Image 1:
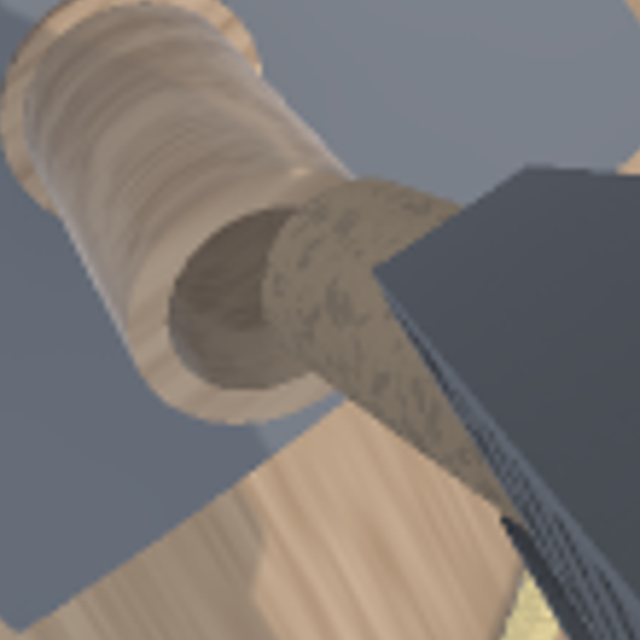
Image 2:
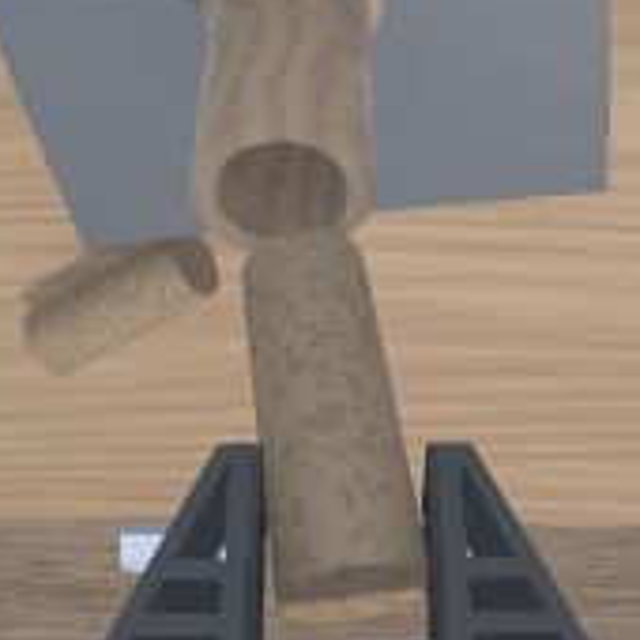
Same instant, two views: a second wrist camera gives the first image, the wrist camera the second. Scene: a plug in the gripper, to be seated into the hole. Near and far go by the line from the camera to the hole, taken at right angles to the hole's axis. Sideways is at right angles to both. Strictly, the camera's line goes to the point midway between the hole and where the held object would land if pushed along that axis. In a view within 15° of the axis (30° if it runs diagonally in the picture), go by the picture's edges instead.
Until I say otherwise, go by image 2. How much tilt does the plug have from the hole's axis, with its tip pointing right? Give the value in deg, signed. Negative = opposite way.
-9
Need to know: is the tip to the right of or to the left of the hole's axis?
right
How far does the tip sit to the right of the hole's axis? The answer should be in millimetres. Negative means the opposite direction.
2.7
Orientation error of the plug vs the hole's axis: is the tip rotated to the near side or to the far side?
near side
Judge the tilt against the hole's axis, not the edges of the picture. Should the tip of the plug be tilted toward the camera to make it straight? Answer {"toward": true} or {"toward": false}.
{"toward": false}
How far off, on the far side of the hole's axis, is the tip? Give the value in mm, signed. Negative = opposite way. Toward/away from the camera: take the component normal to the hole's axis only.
5.5
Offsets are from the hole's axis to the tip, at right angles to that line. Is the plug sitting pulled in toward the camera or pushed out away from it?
Pushed out away from the camera, 5.5 mm.
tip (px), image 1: (355,275)
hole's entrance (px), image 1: (268,300)
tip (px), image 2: (302,269)
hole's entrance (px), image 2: (281,192)
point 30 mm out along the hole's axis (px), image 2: (272,397)
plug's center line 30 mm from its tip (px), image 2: (340,506)
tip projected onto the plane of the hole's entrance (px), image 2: (304,227)
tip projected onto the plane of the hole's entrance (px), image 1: (322,236)
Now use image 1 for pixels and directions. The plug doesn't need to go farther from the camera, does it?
Yes, it does.
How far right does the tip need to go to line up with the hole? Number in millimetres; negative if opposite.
-5.9
